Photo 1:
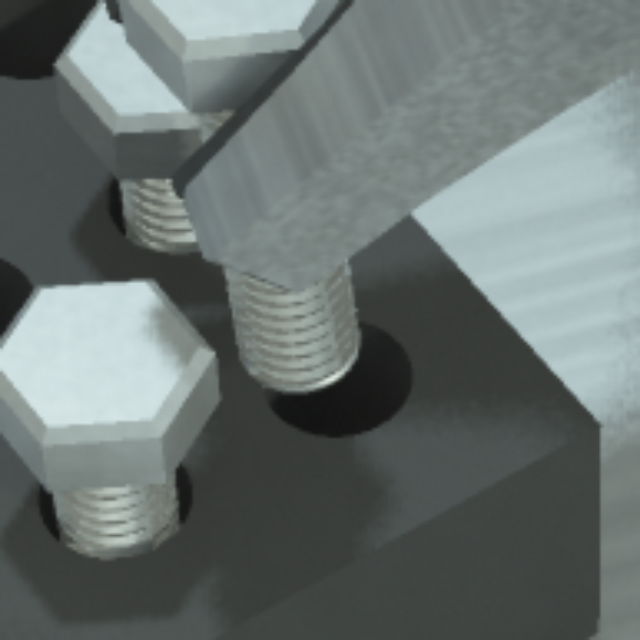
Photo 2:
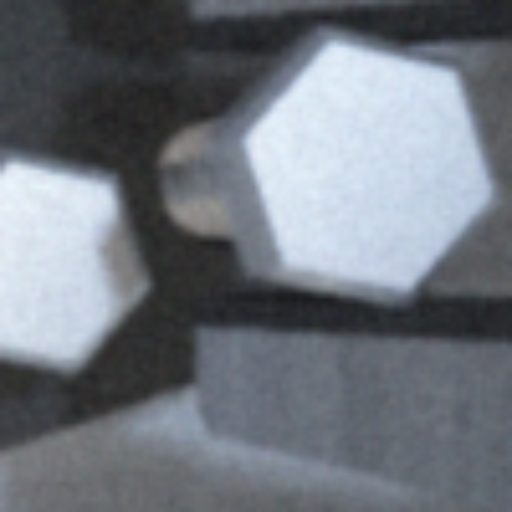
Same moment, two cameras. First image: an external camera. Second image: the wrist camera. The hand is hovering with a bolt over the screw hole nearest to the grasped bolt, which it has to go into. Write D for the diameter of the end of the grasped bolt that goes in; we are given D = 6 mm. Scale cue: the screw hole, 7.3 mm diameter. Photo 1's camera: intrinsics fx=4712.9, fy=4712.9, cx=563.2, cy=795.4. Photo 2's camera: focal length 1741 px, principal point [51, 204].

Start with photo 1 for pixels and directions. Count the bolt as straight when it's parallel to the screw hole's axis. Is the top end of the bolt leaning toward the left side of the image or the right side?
Left side
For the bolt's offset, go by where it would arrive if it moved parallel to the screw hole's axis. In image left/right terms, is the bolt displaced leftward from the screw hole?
Yes
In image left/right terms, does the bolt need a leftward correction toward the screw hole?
No
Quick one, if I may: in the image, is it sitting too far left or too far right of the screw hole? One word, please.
left
